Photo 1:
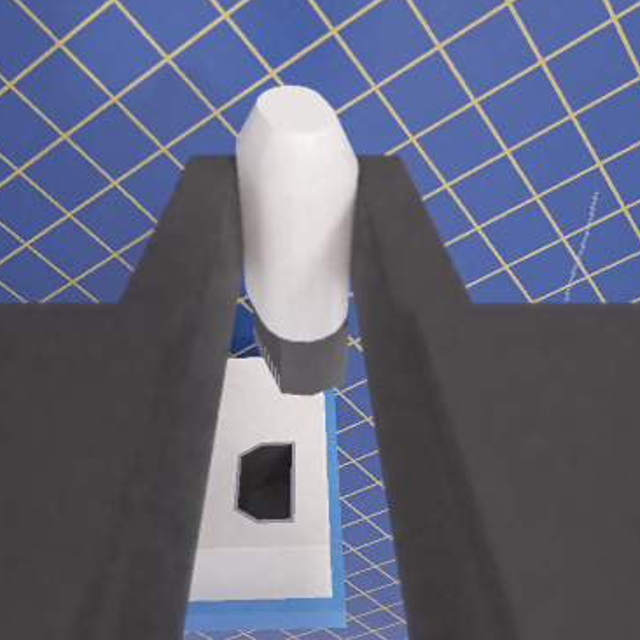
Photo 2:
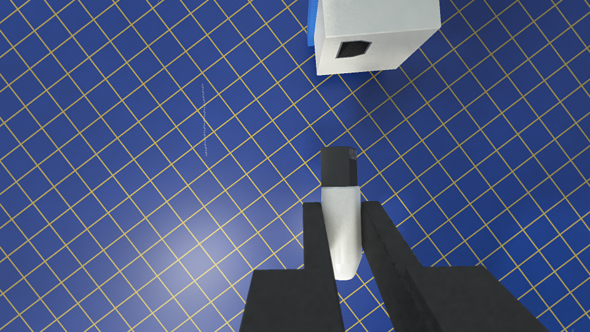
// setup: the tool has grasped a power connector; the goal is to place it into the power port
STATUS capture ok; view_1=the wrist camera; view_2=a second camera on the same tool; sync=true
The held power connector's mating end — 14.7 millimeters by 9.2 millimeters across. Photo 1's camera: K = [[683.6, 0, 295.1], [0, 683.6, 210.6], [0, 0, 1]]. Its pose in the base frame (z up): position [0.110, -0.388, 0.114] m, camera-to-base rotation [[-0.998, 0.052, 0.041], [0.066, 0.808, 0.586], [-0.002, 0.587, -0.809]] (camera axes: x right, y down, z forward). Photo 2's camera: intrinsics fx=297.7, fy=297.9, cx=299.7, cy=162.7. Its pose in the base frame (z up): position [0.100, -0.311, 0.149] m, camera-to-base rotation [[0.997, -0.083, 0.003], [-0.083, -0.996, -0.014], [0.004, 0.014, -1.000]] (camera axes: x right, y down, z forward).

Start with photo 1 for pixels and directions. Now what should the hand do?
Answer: Swing the power connector's tail end 3 degrees left and 5 degrees away from the camera, pivoting on its leading end. Twist it 25 degrees clockwise, as seen from its tail end. Shift the power connector 7.6 mm left and 3.0 mm away from the camera. Then push it straight in.
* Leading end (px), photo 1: (295, 357)
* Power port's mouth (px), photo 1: (265, 480)
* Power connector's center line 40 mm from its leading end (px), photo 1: (295, 139)
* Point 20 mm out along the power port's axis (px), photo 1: (254, 412)
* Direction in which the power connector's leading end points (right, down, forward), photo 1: [0.00, 0.76, 0.65]
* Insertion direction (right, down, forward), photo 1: [0.07, 0.81, 0.59]
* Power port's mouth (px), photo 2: (353, 49)
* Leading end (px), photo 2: (340, 148)
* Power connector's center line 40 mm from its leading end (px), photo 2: (342, 263)
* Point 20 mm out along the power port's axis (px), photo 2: (357, 105)
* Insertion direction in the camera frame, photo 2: [-0.08, -1.00, -0.01]
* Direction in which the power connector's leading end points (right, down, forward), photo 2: [-0.02, -1.00, 0.06]
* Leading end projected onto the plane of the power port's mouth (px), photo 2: (331, 49)
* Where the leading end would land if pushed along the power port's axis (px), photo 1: (308, 489)

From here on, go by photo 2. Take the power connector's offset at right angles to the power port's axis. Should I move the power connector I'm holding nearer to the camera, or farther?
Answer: I should move it farther.
